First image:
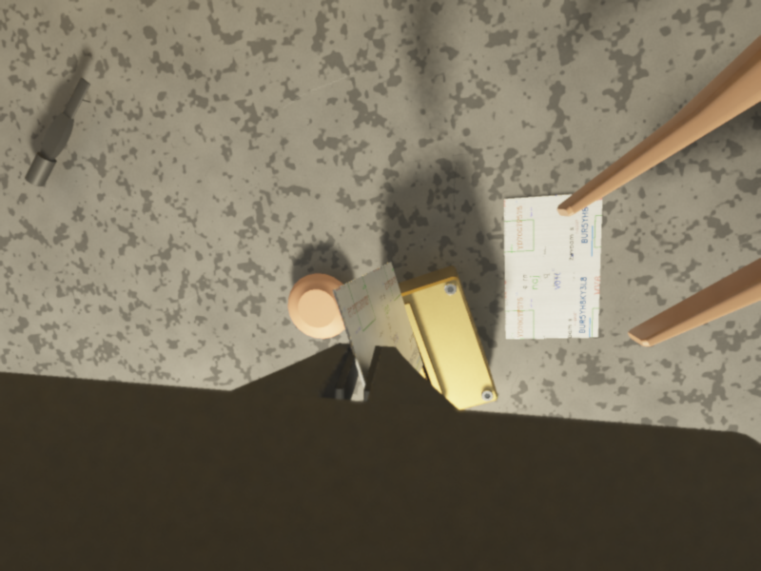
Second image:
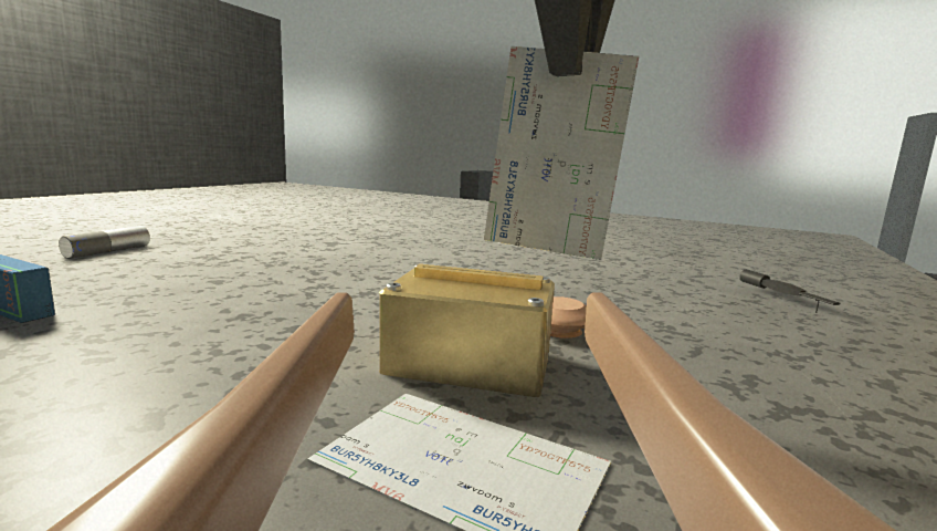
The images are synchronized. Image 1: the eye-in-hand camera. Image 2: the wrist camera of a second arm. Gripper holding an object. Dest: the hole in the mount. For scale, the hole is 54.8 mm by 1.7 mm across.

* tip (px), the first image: (406, 313)
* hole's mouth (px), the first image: (420, 358)
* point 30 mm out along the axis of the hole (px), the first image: (417, 381)
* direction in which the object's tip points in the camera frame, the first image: [0.22, -0.15, 0.96]
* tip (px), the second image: (541, 249)
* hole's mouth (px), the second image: (478, 271)
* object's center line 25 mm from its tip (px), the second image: (550, 194)
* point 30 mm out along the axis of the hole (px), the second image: (481, 209)
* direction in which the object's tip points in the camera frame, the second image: [-0.13, 0.97, 0.19]
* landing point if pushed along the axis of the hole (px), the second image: (538, 279)
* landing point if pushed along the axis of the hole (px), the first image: (408, 306)
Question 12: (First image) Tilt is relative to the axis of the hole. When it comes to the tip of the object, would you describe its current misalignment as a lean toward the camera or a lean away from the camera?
Away
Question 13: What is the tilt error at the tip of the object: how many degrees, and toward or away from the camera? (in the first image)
2° away from the camera
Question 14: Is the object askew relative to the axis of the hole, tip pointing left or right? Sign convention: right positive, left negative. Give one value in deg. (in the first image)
5
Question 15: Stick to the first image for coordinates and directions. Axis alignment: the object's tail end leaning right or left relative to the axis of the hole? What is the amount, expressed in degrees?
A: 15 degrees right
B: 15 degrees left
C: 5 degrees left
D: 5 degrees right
C
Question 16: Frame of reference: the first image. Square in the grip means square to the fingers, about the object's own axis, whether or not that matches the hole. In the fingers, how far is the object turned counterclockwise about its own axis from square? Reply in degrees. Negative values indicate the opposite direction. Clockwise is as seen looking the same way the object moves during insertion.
21
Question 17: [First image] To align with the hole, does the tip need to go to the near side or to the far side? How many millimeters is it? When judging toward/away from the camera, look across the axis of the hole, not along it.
far side, 27.2 mm
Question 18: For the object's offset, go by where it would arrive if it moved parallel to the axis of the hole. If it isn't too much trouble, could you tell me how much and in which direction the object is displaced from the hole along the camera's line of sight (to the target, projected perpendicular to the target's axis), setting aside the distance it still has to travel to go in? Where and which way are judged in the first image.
27.2 mm toward the camera
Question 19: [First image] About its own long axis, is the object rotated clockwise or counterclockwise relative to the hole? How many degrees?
clockwise, 2 degrees
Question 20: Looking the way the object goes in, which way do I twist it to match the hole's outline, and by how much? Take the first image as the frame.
Counterclockwise, 2°
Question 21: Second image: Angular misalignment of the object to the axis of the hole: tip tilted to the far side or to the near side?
near side
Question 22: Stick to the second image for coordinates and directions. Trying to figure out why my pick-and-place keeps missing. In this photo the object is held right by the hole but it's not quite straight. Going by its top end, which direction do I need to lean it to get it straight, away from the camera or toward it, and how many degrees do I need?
Toward the camera, 3°
